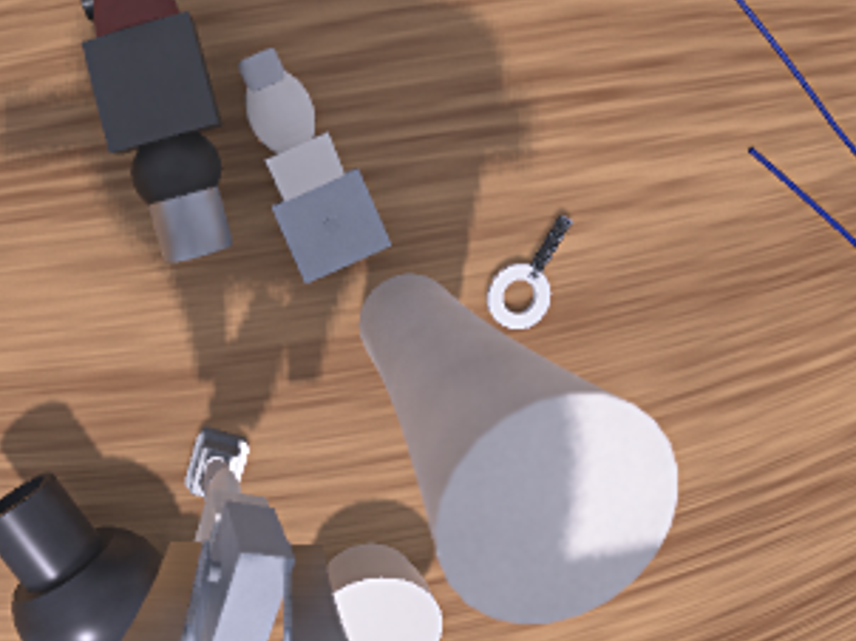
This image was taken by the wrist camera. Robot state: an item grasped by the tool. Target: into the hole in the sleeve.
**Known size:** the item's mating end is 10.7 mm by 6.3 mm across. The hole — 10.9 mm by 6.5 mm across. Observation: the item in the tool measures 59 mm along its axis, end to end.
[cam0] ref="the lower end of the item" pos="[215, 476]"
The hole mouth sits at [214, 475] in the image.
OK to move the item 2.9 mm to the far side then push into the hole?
No. Tilt the item's back end 12 deg left, pivoting on its tip. Then make that move, and guide it straight in.
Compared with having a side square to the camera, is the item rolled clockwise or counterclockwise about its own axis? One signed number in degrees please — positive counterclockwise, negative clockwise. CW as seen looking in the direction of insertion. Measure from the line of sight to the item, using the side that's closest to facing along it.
-27
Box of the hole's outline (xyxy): [200, 457, 228, 493]
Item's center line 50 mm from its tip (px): [244, 580]
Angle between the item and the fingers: 12 deg
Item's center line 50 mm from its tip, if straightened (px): [194, 568]
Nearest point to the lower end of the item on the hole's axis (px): [211, 485]
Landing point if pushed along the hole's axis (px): [217, 466]
